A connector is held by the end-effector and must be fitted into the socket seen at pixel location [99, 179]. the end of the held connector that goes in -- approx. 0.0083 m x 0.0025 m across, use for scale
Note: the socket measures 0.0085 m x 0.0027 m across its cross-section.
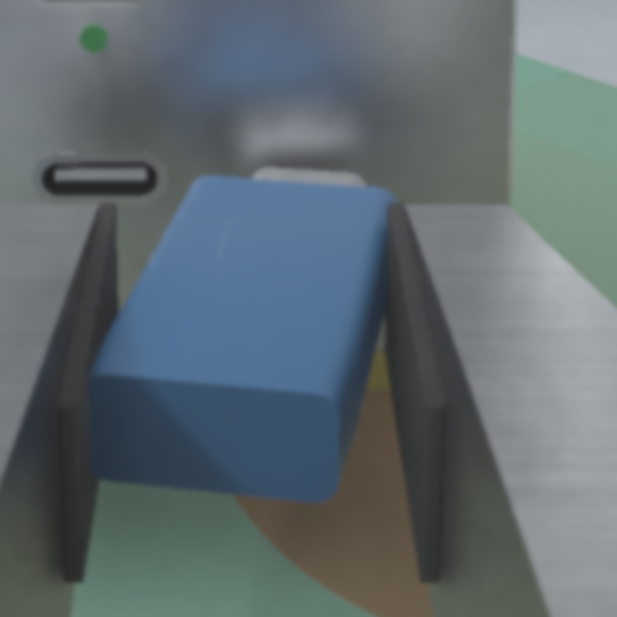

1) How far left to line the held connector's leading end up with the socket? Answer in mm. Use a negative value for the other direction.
+15.2
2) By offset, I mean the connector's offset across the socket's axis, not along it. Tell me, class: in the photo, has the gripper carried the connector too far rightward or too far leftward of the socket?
It has carried it too far rightward.
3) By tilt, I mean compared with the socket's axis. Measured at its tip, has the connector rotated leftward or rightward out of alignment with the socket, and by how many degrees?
Rightward, 10°
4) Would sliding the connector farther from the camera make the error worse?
No
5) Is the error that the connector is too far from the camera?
No
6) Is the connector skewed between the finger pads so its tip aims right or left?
Right
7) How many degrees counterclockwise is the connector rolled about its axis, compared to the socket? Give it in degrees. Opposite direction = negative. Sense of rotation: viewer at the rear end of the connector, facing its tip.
-1
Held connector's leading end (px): (309, 185)
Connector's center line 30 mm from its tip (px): (228, 390)
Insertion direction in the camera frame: [0.00, -0.30, 0.96]
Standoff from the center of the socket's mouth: 2.1 mm
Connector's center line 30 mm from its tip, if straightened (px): (327, 395)
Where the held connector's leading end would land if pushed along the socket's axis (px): (308, 173)
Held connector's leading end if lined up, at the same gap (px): (97, 190)
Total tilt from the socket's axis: 10 degrees
